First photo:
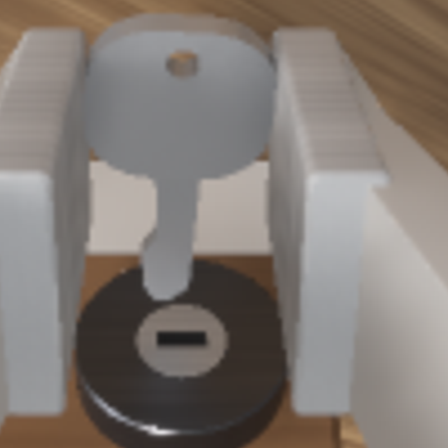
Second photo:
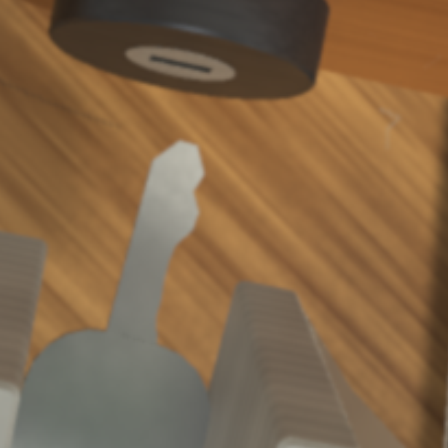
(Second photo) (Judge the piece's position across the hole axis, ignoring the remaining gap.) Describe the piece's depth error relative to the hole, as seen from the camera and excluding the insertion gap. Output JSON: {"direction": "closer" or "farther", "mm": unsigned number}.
{"direction": "farther", "mm": 2.2}
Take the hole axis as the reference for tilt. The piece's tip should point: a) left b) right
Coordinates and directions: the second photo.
a
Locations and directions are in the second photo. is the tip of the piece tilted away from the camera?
no
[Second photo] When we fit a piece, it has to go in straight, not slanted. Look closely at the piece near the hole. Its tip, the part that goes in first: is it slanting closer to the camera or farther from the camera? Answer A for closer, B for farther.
A
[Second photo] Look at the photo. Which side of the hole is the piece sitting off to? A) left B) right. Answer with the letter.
B
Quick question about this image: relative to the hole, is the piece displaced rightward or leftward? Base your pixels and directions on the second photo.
It's displaced rightward.
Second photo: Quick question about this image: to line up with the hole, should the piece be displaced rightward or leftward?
It should be displaced leftward.
